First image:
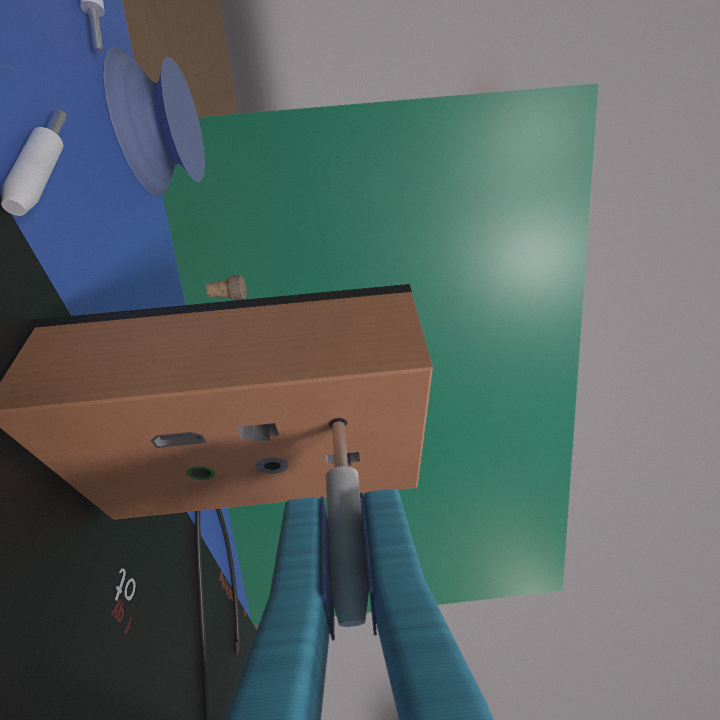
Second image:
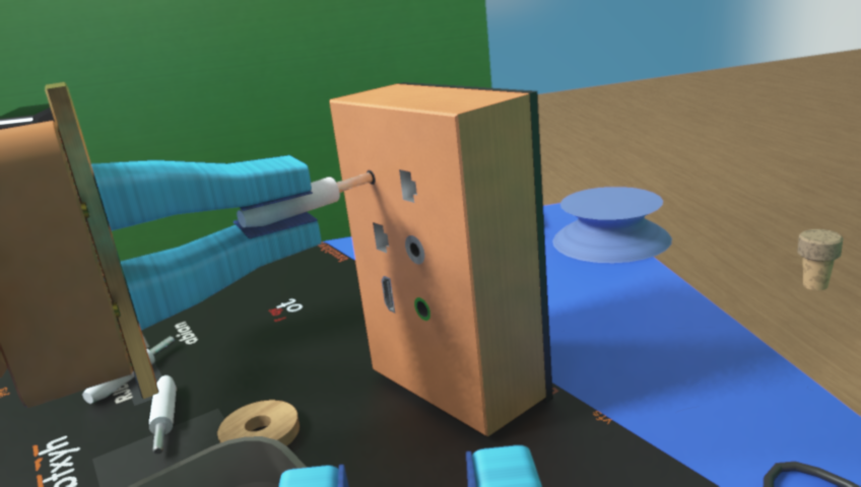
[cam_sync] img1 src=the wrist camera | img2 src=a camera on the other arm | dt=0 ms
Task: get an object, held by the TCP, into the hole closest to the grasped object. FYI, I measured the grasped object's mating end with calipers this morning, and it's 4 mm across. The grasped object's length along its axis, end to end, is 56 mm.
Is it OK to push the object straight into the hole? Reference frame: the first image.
Yes. It's lined up and straight, so guide it straight in.
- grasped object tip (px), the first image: [338, 423]
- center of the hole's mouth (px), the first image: [337, 423]
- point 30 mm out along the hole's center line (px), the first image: [344, 514]
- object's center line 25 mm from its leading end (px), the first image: [343, 497]
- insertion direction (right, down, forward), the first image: [-0.09, -0.74, 0.67]
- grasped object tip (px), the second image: [370, 177]
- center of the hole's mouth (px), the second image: [370, 177]
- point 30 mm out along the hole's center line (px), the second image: [305, 198]
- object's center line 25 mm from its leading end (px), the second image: [316, 194]
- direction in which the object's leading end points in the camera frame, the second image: [0.75, -0.32, 0.58]
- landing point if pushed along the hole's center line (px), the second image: [370, 177]
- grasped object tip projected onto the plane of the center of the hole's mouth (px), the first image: [338, 423]
